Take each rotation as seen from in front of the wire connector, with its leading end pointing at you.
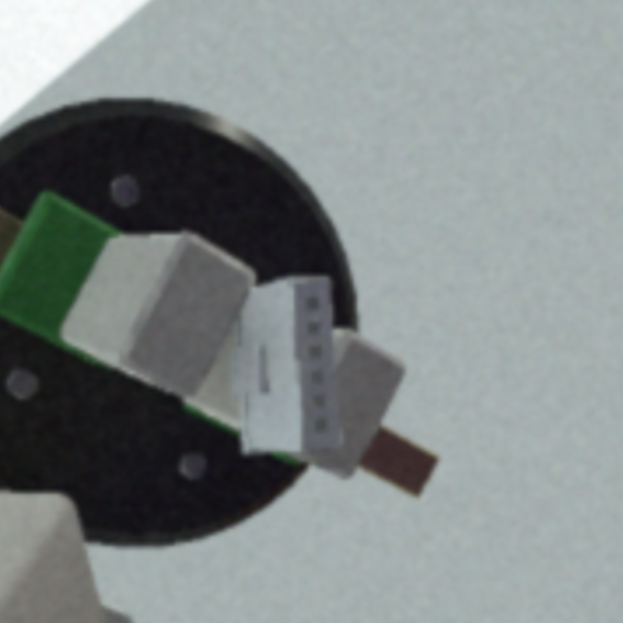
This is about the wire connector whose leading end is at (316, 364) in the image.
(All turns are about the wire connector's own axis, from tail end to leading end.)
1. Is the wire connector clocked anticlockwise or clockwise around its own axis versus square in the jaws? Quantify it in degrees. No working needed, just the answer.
30 deg anticlockwise
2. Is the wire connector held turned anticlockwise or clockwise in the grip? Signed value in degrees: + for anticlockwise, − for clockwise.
30
